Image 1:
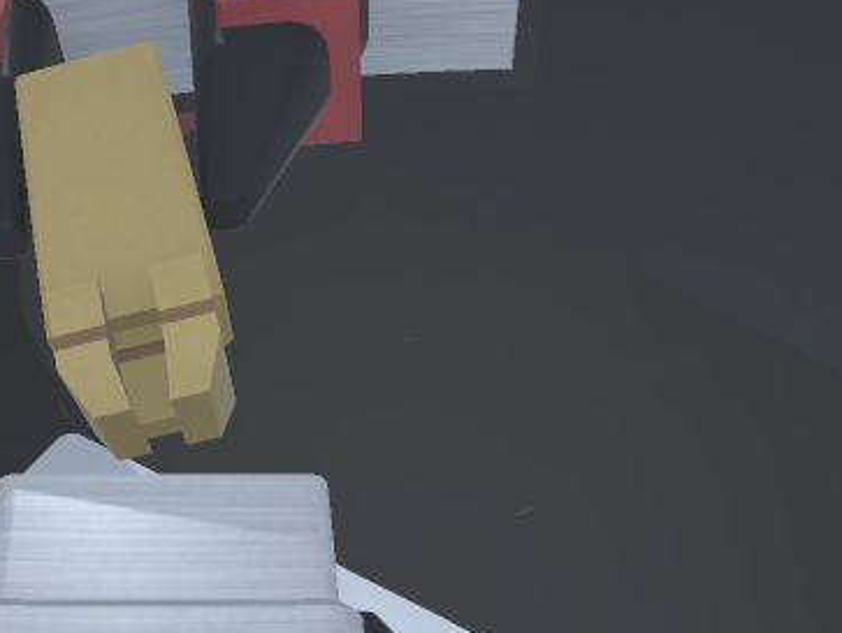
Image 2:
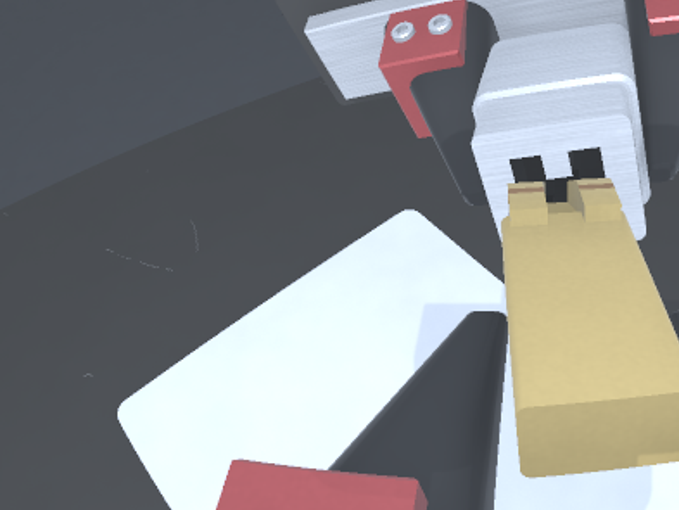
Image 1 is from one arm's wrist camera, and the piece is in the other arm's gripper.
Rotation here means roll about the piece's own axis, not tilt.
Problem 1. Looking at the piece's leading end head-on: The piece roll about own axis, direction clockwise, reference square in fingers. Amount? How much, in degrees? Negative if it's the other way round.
-1
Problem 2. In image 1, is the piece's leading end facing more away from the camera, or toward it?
toward
